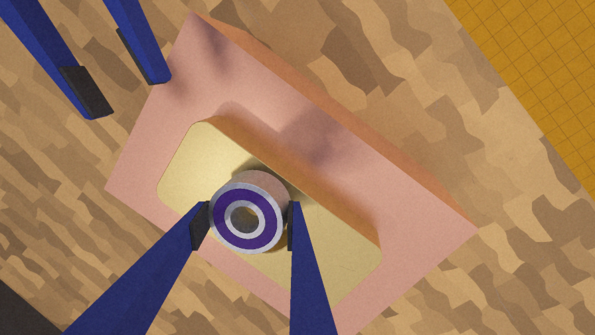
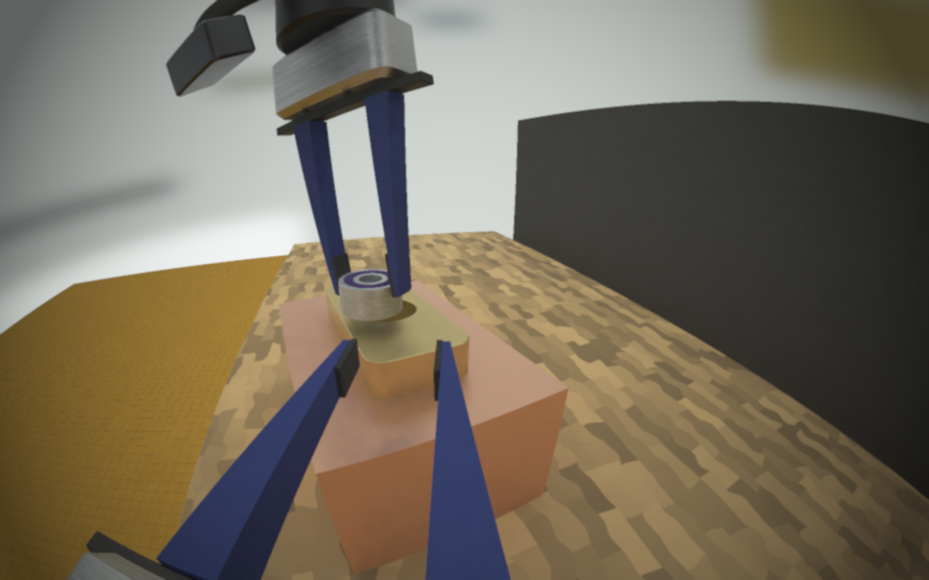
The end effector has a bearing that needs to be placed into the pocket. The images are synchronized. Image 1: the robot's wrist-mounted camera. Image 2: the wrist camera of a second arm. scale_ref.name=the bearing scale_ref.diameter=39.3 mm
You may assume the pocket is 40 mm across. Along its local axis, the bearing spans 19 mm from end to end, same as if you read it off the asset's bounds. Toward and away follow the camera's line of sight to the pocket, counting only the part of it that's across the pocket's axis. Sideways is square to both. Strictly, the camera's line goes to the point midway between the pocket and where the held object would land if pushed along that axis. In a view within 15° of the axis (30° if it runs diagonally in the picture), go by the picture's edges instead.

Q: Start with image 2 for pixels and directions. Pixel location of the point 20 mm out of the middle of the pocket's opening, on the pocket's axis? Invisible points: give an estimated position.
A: [385, 280]

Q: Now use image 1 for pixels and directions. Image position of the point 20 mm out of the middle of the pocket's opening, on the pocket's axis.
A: [252, 242]

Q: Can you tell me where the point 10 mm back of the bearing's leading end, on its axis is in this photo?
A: [250, 211]

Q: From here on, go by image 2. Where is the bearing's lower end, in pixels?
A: [371, 307]

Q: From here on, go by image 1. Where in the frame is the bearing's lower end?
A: [256, 203]

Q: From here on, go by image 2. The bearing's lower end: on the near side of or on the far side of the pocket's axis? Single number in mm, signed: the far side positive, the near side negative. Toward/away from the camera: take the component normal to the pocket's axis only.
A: -13.2

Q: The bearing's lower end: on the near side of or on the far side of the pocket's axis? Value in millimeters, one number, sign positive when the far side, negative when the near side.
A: -13.2

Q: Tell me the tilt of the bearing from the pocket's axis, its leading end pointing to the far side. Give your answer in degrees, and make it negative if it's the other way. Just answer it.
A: 1

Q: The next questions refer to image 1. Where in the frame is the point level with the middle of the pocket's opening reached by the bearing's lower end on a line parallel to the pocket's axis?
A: [260, 198]

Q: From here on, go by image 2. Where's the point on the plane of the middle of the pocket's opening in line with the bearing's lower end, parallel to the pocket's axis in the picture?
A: [372, 317]

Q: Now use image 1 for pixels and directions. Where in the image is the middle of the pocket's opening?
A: [262, 223]

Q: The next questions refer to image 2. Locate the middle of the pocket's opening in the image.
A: [386, 308]

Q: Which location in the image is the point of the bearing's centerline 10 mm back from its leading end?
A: [371, 292]
